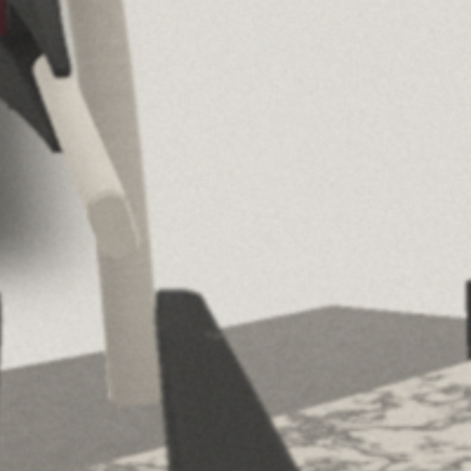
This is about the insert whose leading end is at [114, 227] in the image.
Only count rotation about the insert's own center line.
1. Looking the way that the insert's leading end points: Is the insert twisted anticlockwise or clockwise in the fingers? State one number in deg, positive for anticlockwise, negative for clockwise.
-18
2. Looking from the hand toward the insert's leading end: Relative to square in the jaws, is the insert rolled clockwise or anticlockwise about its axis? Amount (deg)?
18 deg clockwise
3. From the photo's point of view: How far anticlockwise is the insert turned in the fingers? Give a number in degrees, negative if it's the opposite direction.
18
